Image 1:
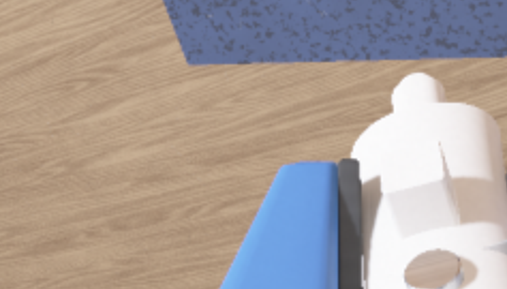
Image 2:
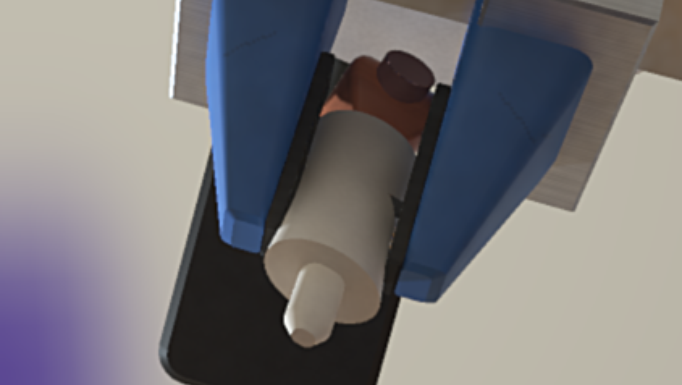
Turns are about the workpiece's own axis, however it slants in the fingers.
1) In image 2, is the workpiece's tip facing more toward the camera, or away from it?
toward

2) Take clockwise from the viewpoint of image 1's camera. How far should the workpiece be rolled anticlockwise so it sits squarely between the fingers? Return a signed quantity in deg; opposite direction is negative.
-16.7
